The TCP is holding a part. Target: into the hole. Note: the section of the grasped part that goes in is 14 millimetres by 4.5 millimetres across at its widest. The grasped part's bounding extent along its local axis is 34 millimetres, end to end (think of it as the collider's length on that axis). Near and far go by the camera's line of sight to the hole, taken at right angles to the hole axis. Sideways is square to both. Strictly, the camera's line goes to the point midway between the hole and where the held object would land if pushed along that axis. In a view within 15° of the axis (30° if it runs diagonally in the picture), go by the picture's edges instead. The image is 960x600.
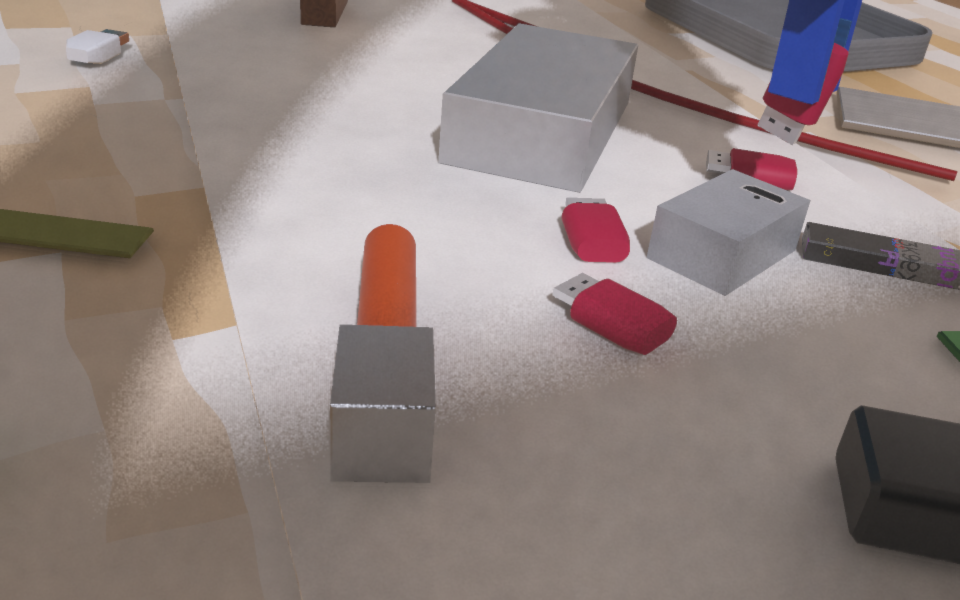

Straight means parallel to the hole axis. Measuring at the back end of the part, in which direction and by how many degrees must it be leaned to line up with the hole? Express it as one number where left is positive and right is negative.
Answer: +10°
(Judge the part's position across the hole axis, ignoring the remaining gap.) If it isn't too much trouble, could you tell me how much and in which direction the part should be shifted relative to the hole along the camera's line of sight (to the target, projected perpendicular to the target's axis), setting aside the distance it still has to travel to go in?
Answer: 12.5 mm toward the camera
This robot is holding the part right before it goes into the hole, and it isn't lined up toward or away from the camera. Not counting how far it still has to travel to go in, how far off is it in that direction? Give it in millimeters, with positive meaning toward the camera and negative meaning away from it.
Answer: -12.5 mm
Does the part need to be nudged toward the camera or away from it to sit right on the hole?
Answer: Toward it
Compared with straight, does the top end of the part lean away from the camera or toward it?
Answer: toward
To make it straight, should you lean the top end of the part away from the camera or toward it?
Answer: away
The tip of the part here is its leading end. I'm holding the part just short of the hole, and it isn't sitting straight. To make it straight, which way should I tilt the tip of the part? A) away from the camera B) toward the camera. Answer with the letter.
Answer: B
